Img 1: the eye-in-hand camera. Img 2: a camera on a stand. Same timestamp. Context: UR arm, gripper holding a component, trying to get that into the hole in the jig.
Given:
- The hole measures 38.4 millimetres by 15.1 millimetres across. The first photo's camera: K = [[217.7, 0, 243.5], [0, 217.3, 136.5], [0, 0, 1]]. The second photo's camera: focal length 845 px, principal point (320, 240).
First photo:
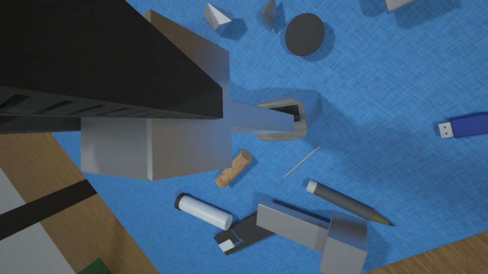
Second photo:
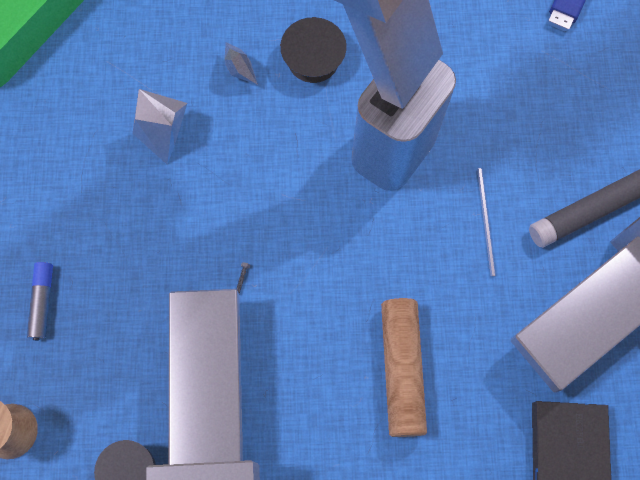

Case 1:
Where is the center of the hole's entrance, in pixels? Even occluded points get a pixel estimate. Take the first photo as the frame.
(278, 115)
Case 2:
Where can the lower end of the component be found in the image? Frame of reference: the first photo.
(273, 125)
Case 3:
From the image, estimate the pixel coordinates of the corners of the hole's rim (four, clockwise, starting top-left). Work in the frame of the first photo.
(258, 109), (297, 104), (300, 121), (261, 124)
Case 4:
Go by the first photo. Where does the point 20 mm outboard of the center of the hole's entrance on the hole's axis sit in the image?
(270, 120)
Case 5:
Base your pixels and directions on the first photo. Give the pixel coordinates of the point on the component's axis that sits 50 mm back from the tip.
(240, 120)
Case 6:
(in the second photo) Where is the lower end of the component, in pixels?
(412, 76)
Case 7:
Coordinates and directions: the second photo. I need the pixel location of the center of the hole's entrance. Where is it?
(400, 83)
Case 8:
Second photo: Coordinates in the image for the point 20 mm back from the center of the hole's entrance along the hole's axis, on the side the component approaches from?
(404, 65)
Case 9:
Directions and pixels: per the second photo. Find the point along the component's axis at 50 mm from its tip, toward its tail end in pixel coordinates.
(392, 17)
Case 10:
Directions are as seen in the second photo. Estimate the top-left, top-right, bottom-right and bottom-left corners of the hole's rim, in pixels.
(409, 49), (432, 64), (391, 117), (368, 102)
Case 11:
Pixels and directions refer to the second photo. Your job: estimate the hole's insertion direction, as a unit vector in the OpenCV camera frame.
[-0.01, 0.28, 0.96]
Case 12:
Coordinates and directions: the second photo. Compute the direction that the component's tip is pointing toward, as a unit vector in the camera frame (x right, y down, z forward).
[0.28, 0.38, 0.88]
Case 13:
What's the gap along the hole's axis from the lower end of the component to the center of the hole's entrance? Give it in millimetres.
14.7 mm
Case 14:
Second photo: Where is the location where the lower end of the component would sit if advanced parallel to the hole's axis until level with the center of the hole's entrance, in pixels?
(409, 89)
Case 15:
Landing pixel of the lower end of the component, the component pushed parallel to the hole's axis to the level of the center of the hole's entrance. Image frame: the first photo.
(279, 121)
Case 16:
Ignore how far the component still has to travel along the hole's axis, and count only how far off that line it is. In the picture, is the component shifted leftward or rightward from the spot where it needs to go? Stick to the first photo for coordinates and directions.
It's shifted rightward.
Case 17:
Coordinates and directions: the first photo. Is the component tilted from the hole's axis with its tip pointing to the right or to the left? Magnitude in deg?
Right, 8 degrees
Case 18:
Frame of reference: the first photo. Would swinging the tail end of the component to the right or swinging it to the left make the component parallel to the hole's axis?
Right
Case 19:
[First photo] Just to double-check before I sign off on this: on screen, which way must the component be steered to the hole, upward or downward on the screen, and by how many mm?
Upward, 5.7 mm
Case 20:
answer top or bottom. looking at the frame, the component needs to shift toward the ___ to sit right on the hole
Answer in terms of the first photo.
top
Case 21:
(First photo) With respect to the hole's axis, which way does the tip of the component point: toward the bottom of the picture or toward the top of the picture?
Down
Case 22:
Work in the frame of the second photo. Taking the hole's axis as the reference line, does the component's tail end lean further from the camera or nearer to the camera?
Further
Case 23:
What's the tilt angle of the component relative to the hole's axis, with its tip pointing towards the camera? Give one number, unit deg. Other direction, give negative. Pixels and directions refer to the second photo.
3
